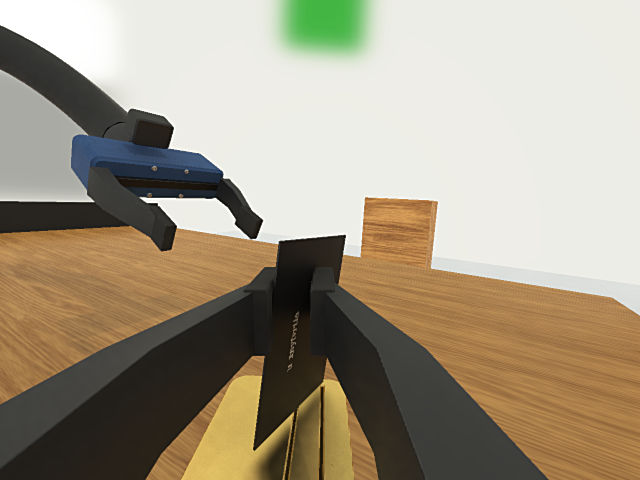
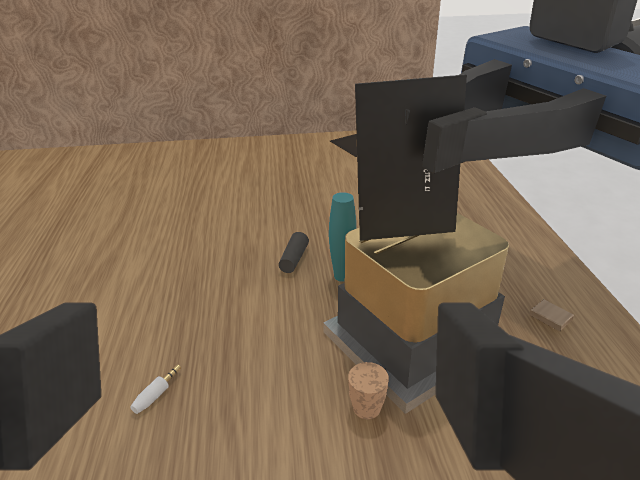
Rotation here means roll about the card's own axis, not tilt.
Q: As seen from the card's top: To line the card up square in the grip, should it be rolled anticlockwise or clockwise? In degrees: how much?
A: Anticlockwise, 30 deg
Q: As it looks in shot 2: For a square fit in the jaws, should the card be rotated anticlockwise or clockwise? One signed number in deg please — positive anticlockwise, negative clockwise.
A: 30
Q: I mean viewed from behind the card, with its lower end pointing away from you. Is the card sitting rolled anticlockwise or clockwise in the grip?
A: Clockwise
